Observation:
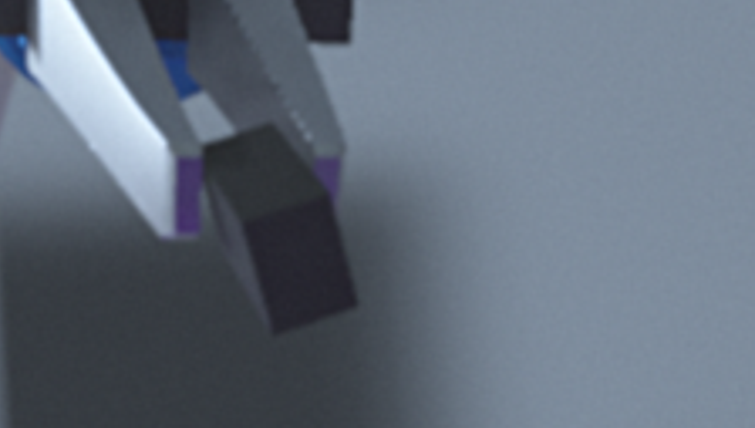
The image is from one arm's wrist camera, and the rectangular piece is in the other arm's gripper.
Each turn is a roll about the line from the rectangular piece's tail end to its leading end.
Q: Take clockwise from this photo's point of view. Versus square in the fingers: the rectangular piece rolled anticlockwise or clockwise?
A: anticlockwise
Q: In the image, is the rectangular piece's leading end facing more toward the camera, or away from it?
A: toward
